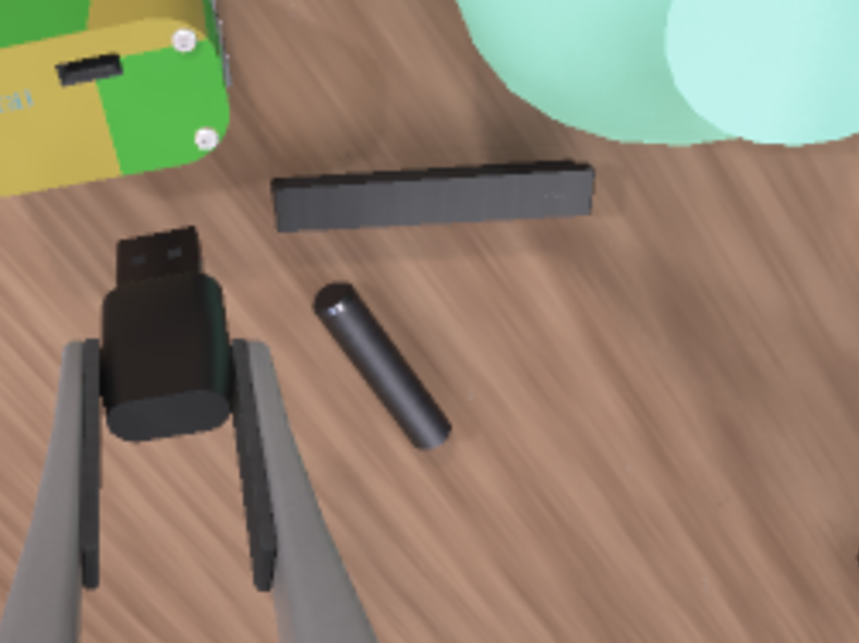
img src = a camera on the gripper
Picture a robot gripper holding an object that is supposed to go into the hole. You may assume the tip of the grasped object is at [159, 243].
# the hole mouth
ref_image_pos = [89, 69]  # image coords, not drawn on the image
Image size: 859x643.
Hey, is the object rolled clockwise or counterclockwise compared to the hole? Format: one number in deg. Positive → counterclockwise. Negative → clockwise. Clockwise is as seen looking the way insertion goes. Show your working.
Across its tip, its midline runs from [120, 251] to [198, 235]
Matched to the hole, that would run from [120, 250] to [198, 236]
So it's rolled about 1° counterclockwise
Answer: 1
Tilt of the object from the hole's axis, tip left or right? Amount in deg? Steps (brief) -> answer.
Tip at [159, 243]
30 mm back along its center line: [166, 399]
If it were straight, that would be at [160, 395]
The difference has a component of 6.4 px right
At about 8.25 px/mm, that's 6.4 / 8.25 = 0.8 mm
Its tail end leans asin(0.8 / 30) = 2° that way, so its tip points left
Answer: Left, 2°
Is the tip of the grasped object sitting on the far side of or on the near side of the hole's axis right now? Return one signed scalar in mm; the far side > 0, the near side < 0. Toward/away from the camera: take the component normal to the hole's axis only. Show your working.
Tip at [159, 243], hole at [89, 69]
Gap along the axis ≈ 46.5 mm
Pushed straight in, it lands at [157, 94]
Its miss has a component of 21.1 px to the far side
Scale that way ≈ 4.59 px/mm
Offset = 21.1 / 4.59 = 4.6 mm
Answer: 4.6
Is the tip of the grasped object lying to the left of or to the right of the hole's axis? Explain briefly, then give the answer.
Tip at [159, 243], hole at [89, 69]
Gap along the axis ≈ 46.5 mm
Pushed straight in, it lands at [157, 94]
Its miss has a component of 69.6 px right
Scale that way ≈ 5.2 px/mm
Offset = 69.6 / 5.2 = 13.4 mm
Answer: Right
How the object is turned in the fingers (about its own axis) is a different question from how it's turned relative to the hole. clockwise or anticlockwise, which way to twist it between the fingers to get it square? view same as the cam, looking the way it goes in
clockwise
